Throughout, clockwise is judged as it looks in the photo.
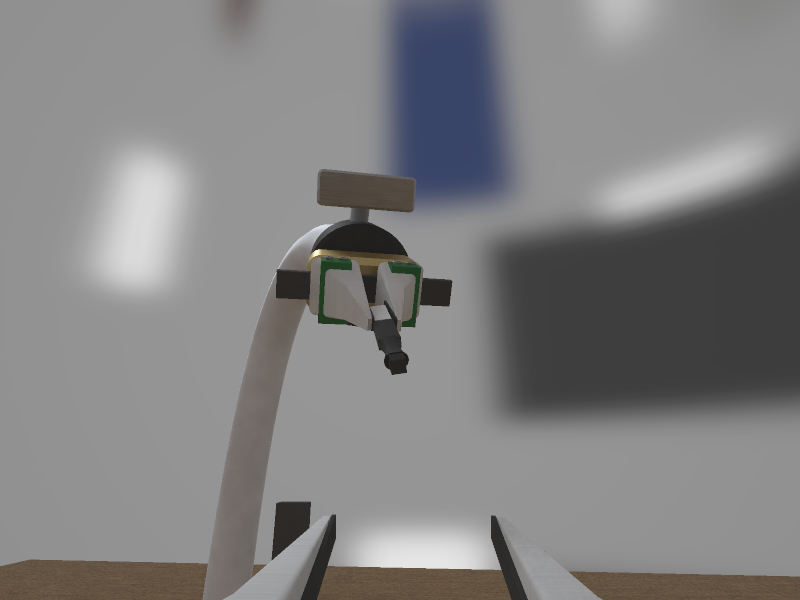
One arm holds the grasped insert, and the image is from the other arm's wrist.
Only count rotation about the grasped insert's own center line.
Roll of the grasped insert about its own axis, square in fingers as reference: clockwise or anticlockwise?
Anticlockwise
